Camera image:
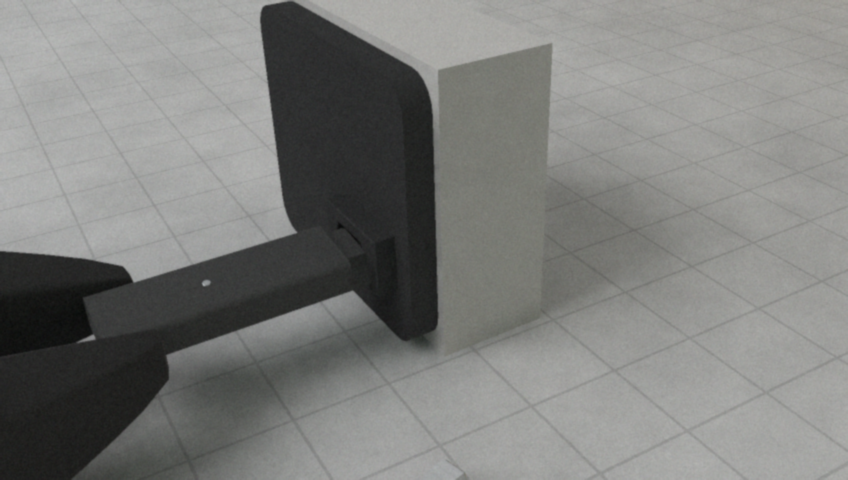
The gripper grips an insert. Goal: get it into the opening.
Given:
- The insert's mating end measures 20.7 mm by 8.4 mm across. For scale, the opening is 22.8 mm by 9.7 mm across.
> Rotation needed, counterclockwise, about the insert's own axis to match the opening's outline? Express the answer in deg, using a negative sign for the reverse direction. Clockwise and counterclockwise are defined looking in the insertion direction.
7

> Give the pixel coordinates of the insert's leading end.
(355, 251)

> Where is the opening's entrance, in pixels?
(350, 246)

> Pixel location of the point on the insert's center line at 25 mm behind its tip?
(272, 278)

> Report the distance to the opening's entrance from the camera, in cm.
24.8 cm

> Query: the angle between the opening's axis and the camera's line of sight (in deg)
69

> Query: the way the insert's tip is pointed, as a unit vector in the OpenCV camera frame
[0.86, -0.29, 0.42]

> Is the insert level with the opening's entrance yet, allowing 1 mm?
yes

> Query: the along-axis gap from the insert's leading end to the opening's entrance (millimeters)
0.2

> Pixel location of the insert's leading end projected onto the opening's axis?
(349, 246)
